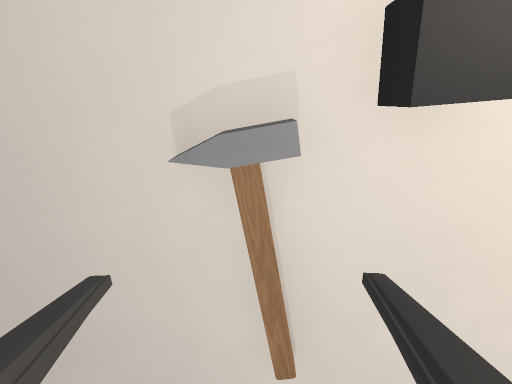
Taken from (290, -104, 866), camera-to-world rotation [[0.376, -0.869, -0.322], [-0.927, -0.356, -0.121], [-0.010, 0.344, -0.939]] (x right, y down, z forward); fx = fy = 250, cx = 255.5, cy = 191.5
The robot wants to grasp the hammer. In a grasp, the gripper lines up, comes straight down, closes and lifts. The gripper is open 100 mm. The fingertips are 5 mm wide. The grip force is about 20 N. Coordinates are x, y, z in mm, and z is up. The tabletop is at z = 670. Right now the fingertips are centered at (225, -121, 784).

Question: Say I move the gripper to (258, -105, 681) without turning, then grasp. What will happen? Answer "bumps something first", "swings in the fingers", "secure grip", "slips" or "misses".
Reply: slips
